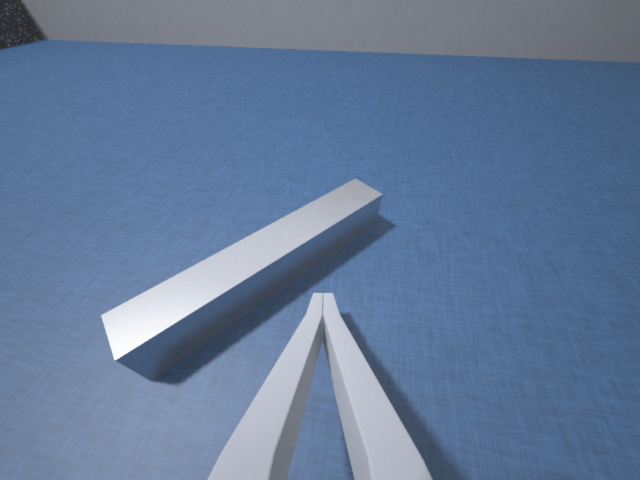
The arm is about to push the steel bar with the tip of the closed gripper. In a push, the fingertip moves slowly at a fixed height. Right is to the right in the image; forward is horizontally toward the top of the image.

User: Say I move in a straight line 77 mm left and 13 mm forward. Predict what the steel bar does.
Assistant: It slides, and turns clockwise by about 20° (seen from above).

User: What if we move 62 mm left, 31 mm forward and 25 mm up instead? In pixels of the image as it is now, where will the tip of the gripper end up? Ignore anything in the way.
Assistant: (200, 224)

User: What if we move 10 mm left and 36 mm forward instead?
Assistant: (305, 250)

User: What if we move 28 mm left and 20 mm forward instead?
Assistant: (270, 272)
